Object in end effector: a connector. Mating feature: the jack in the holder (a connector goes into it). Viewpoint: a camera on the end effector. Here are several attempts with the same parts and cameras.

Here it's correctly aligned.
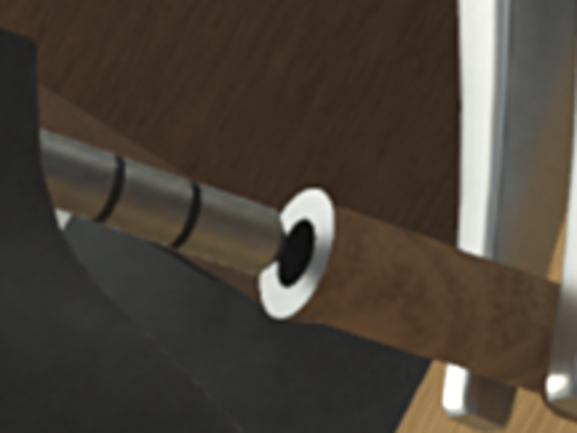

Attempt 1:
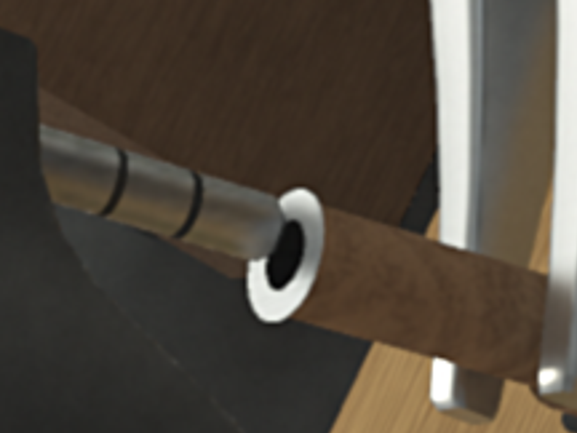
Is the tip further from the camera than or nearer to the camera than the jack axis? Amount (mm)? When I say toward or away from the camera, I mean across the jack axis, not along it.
2.9 mm further
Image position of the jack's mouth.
(285, 255)
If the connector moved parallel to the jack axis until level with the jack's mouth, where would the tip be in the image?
(275, 232)

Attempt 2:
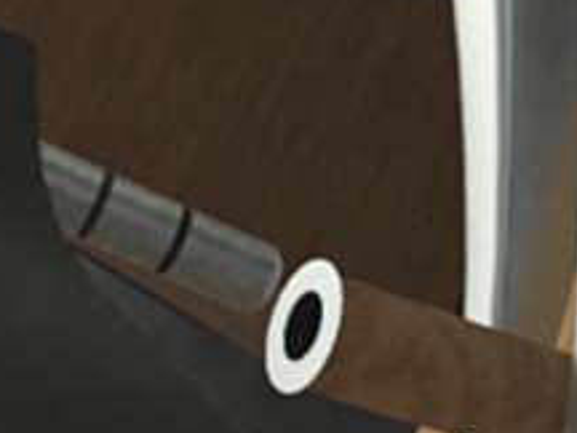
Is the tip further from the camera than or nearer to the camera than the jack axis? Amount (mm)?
2.6 mm nearer
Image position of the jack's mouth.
(303, 325)
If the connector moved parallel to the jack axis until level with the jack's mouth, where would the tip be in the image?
(325, 303)

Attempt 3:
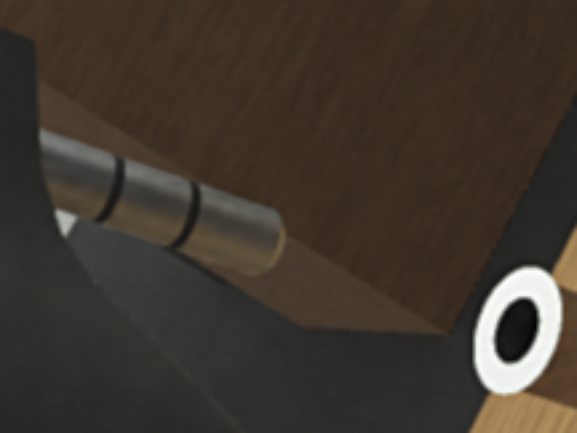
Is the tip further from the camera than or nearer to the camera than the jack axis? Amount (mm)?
0.2 mm further
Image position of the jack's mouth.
(516, 330)
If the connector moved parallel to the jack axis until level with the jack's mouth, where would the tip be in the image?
(516, 329)

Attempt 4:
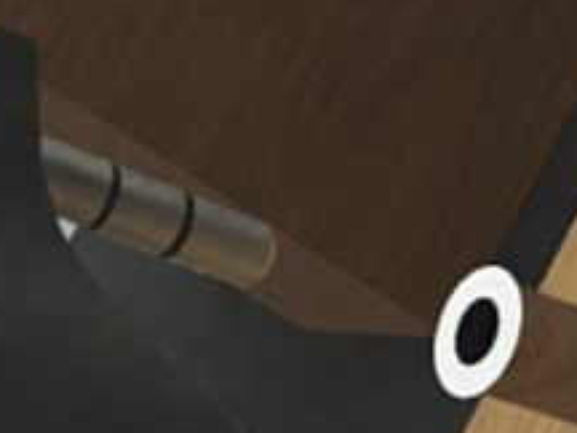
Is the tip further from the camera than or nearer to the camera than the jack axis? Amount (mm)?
4.2 mm further
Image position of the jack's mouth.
(477, 331)
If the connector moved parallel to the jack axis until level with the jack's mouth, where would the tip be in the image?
(452, 324)

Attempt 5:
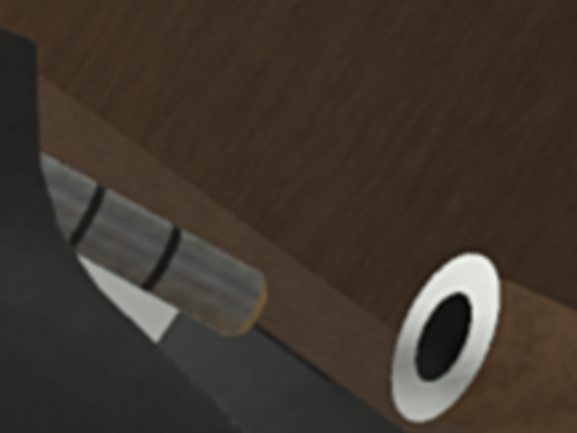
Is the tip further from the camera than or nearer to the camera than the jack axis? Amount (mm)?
28.5 mm further
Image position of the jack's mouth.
(443, 337)
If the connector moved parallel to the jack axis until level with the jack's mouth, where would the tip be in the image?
(279, 321)

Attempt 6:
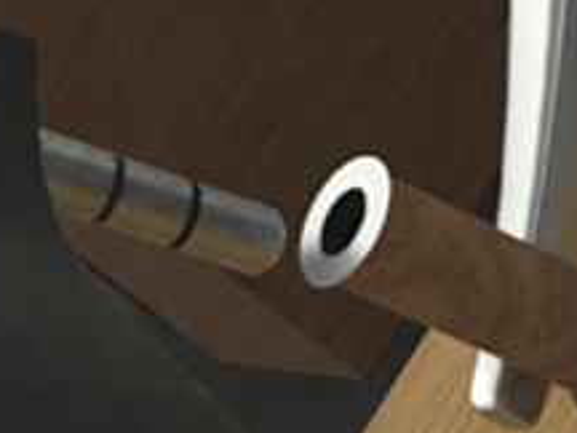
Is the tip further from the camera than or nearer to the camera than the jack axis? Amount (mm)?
6.0 mm further
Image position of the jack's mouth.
(343, 221)
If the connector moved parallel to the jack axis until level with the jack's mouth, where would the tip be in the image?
(291, 253)
